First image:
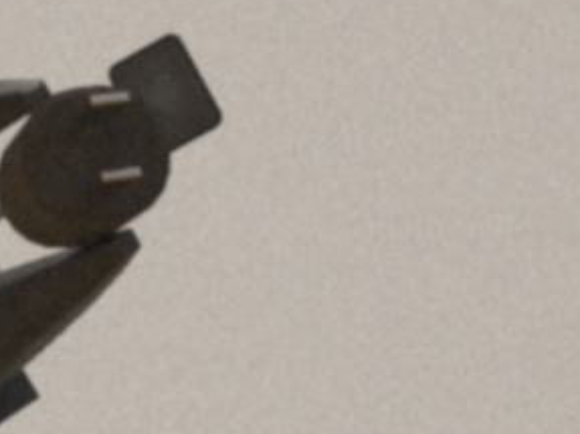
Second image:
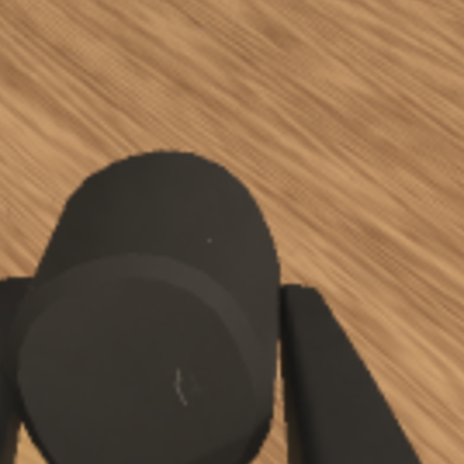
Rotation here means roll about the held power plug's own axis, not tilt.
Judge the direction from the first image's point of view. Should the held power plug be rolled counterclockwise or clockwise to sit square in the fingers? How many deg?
Counterclockwise, 24°
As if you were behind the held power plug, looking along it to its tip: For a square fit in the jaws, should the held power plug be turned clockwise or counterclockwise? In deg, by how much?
Clockwise, 24°
